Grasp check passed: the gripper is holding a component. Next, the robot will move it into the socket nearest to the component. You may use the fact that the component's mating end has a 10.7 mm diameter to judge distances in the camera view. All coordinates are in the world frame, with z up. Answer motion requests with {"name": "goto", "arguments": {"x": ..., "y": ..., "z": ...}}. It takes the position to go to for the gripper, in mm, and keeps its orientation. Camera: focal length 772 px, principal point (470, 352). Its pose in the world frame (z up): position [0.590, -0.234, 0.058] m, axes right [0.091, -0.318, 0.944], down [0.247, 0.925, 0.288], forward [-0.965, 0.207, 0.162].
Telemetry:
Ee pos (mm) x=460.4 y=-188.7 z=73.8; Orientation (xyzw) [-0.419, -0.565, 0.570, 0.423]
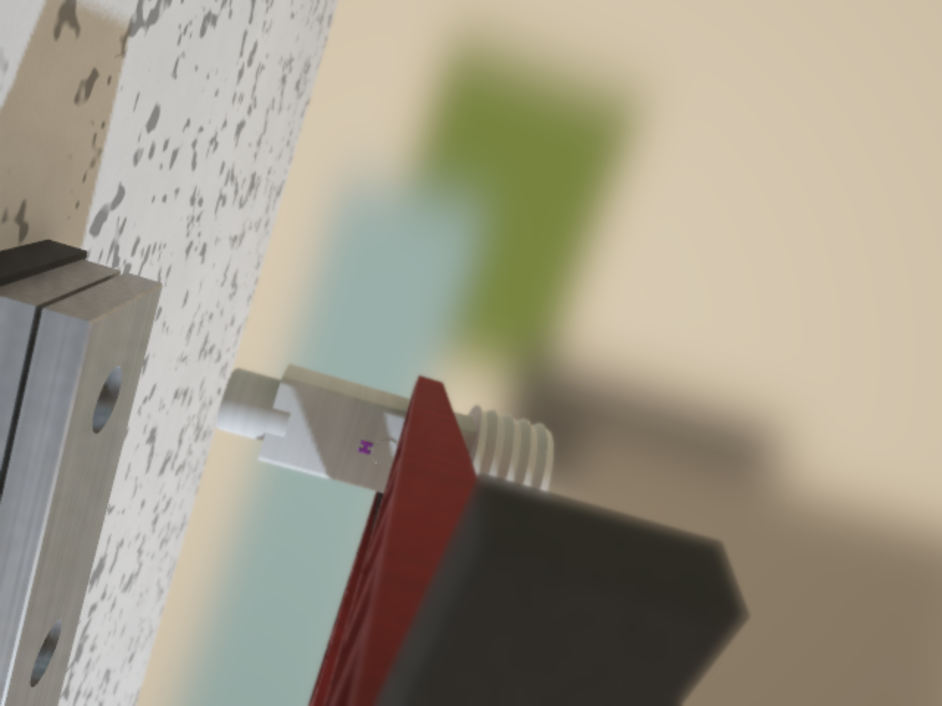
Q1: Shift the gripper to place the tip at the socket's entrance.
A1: {"name": "goto", "arguments": {"x": 453.2, "y": -179.7, "z": 53.8}}

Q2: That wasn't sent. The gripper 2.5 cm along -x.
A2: {"name": "goto", "arguments": {"x": 435.4, "y": -188.7, "z": 73.8}}
